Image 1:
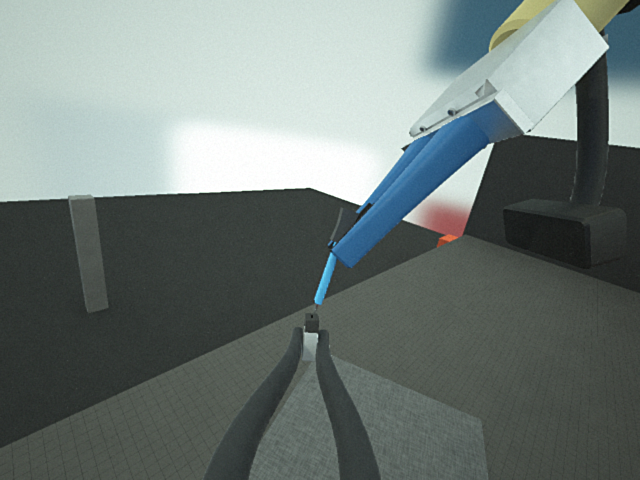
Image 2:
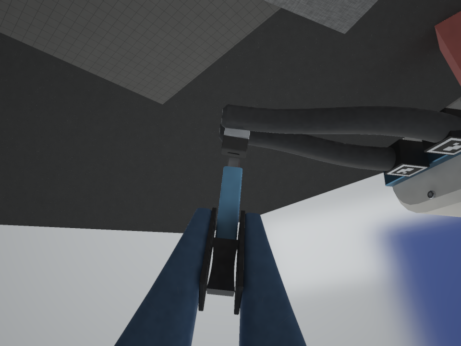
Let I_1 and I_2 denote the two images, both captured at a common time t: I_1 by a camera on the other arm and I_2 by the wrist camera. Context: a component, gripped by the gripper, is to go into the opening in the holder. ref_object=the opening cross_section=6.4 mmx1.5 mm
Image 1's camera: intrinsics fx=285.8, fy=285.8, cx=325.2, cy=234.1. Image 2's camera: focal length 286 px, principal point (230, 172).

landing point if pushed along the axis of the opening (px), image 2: (235, 152)
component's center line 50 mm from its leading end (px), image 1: (342, 230)

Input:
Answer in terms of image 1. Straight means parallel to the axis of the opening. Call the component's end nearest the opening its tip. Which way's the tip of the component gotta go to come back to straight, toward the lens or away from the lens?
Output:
Toward

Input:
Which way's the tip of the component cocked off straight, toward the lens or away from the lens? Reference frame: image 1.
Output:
Away
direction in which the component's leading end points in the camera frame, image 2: [0.09, -0.82, 0.56]
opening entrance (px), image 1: (312, 316)
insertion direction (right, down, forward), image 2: [0.17, -0.92, 0.36]

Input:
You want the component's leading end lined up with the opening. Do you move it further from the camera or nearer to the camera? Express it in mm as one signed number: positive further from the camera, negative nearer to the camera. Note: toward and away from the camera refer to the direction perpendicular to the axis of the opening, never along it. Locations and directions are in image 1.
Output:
0.6

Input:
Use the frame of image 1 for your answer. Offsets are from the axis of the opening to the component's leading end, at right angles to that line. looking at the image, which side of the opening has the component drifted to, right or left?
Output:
right
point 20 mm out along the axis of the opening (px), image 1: (315, 282)
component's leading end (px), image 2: (234, 158)
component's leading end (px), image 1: (314, 311)
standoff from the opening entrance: 3.2 mm
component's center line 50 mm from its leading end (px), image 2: (223, 259)
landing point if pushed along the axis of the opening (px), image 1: (313, 317)
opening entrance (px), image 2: (233, 153)
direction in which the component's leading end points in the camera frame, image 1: [-0.33, 0.94, 0.08]

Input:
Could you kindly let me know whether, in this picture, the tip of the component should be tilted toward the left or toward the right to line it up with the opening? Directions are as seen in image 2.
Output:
The tip should be tilted toward the right.
